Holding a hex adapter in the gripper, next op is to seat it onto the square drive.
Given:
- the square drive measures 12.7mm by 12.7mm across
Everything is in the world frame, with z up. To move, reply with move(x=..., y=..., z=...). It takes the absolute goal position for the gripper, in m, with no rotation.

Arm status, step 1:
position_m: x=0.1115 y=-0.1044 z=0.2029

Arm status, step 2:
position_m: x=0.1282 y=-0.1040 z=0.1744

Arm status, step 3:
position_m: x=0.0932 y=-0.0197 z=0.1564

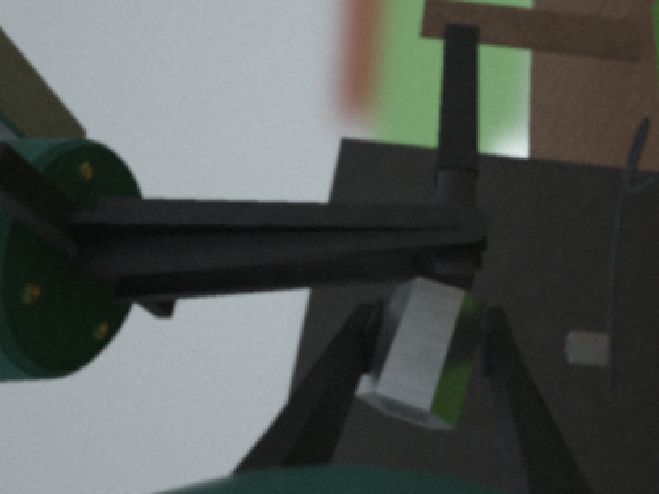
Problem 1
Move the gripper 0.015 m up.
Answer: move(x=0.0932, y=-0.0197, z=0.1714)
